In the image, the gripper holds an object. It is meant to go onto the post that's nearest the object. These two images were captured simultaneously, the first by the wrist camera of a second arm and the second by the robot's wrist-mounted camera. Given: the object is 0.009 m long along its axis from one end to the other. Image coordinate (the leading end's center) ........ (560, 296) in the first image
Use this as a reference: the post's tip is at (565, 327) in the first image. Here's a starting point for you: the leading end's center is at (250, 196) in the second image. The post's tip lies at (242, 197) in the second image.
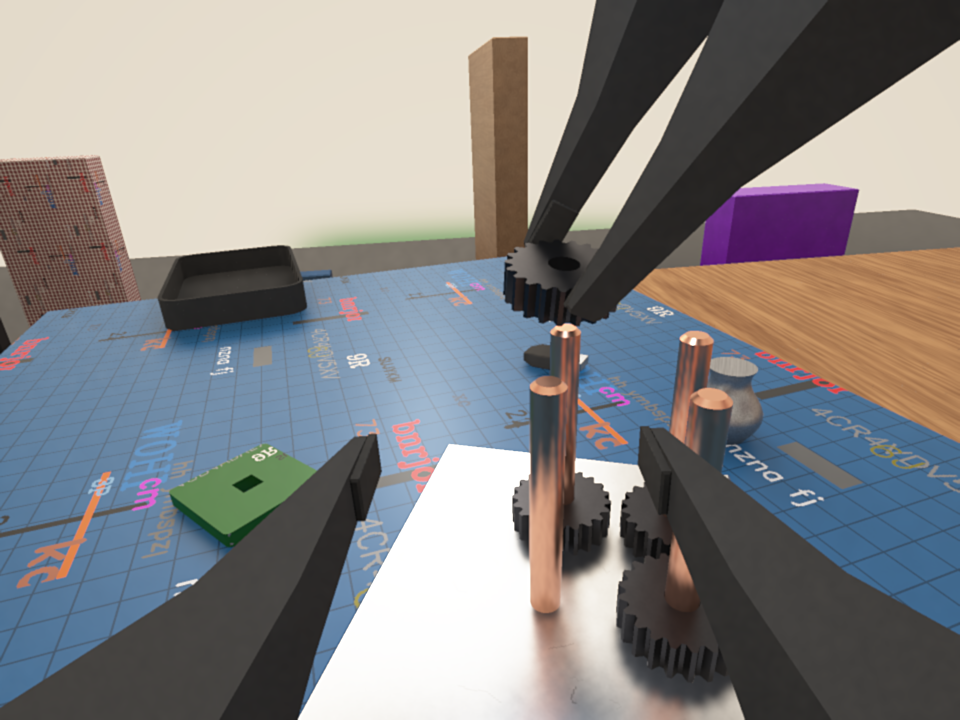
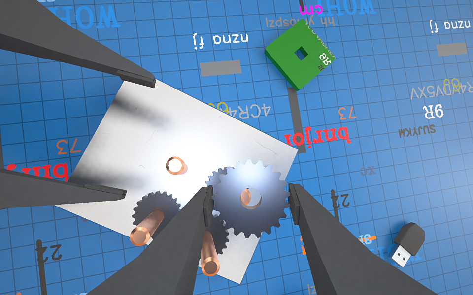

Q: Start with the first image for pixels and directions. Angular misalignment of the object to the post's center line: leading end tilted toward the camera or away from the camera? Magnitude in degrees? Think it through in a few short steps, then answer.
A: Leading end at (560, 296)
10 mm back along its center line: (564, 259)
If it were straight, that would be at (561, 256)
The difference has a component of 1.9 px toward the camera
At about 1.02 px/mm, that's 1.9 / 1.02 = 1.9 mm
Its tail end leans asin(1.9 / 10) = 11° that way, so its leading end points away from the camera
So: away, 11 deg
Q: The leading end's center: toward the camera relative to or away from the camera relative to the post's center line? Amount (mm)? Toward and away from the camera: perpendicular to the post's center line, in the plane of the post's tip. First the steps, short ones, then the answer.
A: Leading end at (560, 296), post at (565, 327)
Gap along the axis ≈ 7.7 mm
Pushed straight on, it lands at (559, 325)
Its miss has a component of 1.9 px away from the camera
Scale that way ≈ 1.39 px/mm
Offset = 1.9 / 1.39 = 1.4 mm
So: away, 1.4 mm
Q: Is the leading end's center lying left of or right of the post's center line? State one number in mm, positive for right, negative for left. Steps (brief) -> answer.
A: Leading end at (560, 296), post at (565, 327)
Gap along the axis ≈ 7.7 mm
Pushed straight on, it lands at (559, 325)
Its miss has a component of 6.2 px left
Scale that way ≈ 3.98 px/mm
Offset = 6.2 / 3.98 = 1.6 mm
So: -1.6
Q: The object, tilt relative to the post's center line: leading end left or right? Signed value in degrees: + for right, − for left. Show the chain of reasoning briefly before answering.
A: Leading end at (560, 296)
10 mm back along its center line: (564, 259)
If it were straight, that would be at (561, 256)
The difference has a component of 3.4 px right
At about 4.2 px/mm, that's 3.4 / 4.2 = 0.8 mm
Its tail end leans asin(0.8 / 10) = 5° that way, so its leading end points left
So: -5
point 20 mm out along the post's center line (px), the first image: (568, 248)
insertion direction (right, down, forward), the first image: [0.03, 0.91, 0.41]
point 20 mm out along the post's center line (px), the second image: (253, 201)
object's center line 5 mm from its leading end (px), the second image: (250, 197)
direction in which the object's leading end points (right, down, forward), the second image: [0.05, 0.07, 1.00]
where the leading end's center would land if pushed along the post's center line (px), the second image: (247, 194)
